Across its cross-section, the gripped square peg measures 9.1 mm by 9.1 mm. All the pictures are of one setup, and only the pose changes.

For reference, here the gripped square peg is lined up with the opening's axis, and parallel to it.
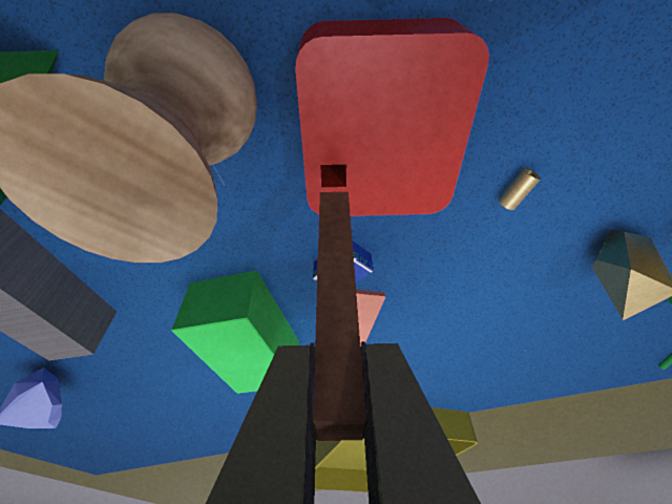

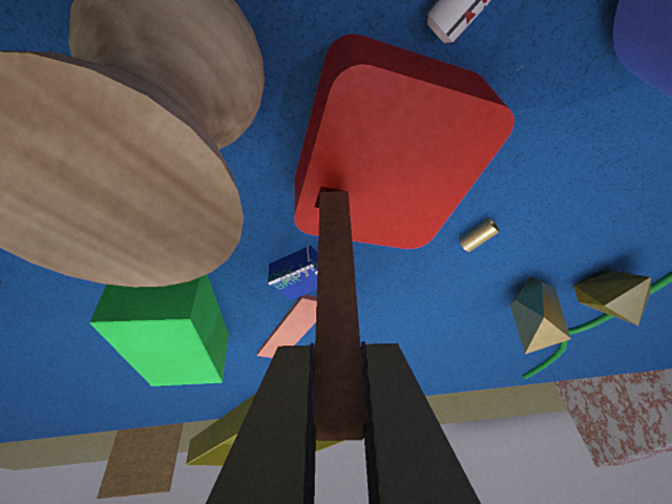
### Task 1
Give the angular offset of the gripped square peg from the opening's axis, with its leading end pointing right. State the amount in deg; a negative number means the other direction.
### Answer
3
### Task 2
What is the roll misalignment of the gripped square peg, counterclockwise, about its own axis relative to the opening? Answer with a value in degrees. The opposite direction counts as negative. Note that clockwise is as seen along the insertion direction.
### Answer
18
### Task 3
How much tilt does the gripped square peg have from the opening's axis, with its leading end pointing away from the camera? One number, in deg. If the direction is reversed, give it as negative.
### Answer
6
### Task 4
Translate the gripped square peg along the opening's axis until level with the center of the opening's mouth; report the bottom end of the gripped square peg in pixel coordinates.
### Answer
(333, 194)
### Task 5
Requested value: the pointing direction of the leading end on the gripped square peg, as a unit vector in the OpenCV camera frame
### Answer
[-0.01, -0.69, 0.72]

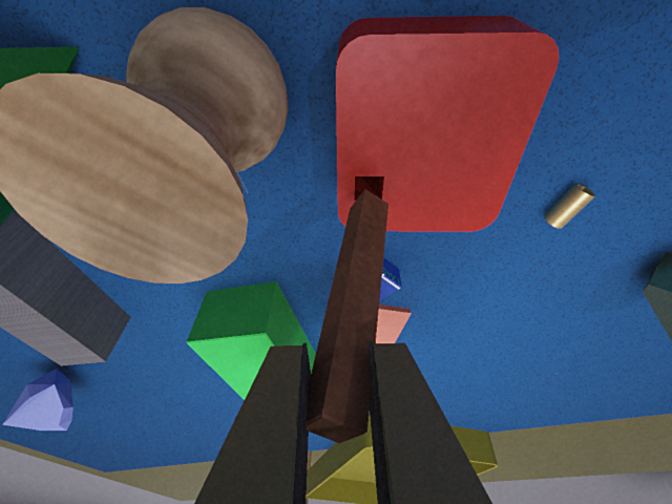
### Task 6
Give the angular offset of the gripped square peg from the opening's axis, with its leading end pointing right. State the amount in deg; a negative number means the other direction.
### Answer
8
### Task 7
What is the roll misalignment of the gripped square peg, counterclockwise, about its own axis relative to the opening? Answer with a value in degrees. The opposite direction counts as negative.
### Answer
-31
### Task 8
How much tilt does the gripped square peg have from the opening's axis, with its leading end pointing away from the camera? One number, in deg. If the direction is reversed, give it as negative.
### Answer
1
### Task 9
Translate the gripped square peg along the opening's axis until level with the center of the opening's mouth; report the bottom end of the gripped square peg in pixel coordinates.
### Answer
(368, 196)
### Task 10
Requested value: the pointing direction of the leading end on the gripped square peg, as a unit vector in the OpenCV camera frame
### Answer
[0.17, -0.68, 0.72]

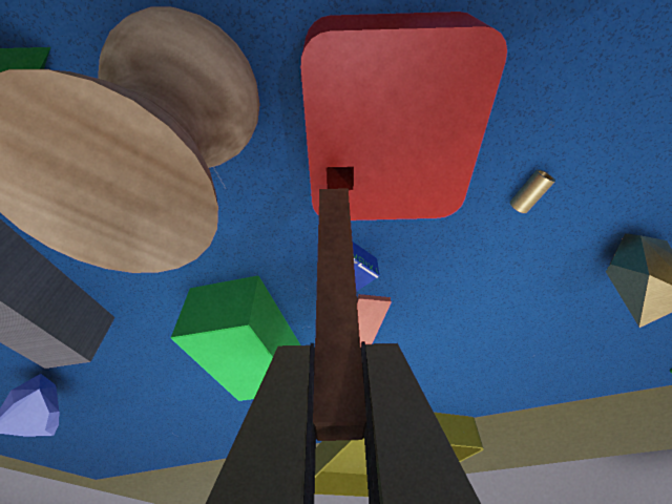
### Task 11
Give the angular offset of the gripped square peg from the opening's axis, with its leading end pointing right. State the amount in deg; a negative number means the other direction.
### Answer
0
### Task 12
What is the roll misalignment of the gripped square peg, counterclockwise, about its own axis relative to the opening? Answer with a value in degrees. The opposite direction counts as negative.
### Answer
0
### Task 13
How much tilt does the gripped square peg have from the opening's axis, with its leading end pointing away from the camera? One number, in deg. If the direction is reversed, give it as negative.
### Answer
-1
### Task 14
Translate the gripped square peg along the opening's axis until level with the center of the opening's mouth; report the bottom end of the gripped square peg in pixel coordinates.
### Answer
(333, 182)
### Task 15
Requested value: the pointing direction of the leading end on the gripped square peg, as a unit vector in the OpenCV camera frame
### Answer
[-0.02, -0.71, 0.71]

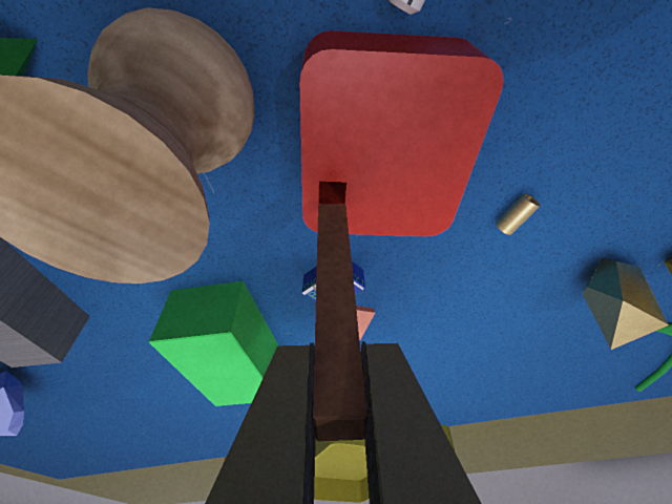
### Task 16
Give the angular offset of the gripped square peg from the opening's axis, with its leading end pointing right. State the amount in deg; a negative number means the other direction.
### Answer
-1
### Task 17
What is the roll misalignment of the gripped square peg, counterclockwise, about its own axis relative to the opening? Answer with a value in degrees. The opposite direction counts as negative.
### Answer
4
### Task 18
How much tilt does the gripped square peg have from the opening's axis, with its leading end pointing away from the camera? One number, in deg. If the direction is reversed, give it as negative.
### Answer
5
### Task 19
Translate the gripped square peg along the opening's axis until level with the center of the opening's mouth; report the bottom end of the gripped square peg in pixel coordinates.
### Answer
(332, 202)
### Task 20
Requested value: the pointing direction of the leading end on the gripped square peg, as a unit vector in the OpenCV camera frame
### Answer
[-0.03, -0.63, 0.78]

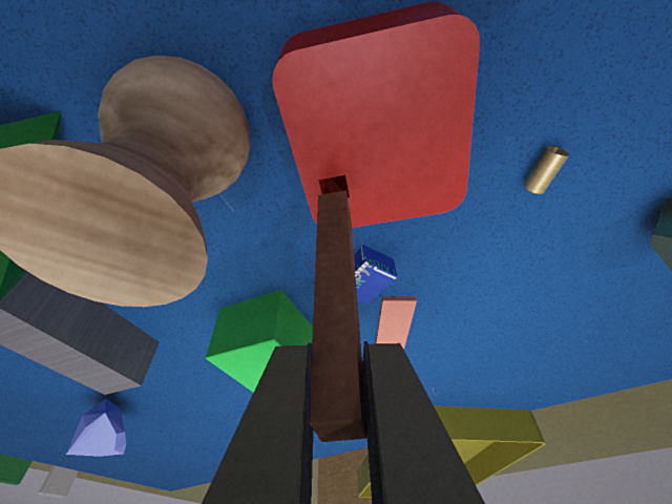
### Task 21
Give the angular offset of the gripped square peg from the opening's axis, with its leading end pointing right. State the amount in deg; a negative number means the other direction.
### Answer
0
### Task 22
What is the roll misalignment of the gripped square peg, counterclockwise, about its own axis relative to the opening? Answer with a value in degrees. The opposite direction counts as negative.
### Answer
0
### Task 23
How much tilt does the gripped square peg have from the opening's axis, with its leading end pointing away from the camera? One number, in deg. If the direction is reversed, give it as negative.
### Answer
0
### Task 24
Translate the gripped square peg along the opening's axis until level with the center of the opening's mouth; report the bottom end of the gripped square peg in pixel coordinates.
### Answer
(334, 188)
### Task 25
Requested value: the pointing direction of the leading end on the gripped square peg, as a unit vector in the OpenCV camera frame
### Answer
[-0.01, -0.69, 0.73]

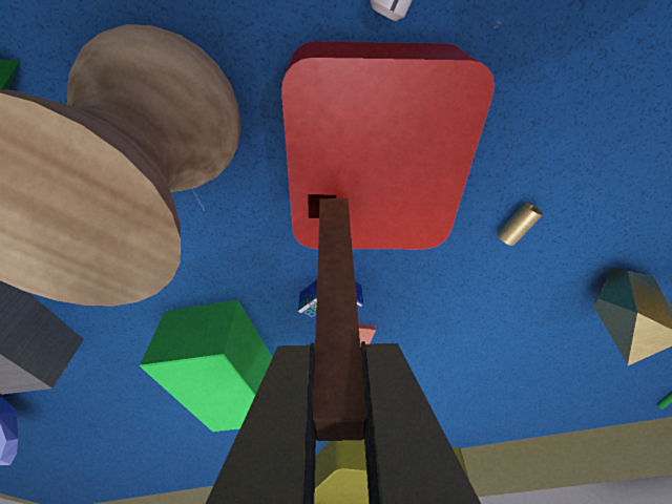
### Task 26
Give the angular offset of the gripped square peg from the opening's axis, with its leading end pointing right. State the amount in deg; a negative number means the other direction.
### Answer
0
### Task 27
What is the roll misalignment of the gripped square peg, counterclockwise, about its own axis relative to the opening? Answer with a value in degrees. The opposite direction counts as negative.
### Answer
2
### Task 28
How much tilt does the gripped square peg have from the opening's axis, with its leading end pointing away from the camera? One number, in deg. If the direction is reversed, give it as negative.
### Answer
0
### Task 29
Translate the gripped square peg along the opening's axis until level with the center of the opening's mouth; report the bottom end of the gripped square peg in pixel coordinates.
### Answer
(334, 209)
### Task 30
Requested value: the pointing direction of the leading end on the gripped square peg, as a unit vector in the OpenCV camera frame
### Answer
[-0.02, -0.66, 0.75]

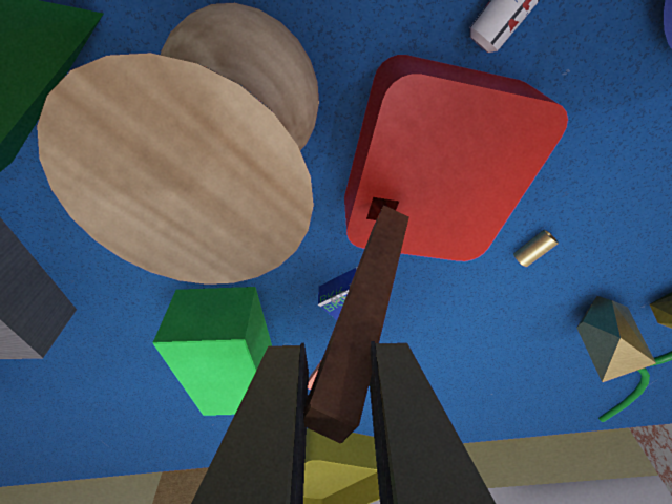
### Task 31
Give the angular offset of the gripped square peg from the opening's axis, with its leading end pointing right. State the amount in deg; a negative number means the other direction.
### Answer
16
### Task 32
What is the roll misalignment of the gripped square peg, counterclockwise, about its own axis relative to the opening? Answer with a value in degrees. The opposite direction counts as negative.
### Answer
-7
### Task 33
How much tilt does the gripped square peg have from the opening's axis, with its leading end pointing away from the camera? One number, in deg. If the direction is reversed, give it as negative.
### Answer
9
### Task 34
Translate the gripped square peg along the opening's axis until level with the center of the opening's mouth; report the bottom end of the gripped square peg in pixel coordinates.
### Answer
(388, 209)
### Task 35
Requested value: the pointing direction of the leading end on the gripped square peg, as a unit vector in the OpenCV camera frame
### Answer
[0.29, -0.59, 0.76]
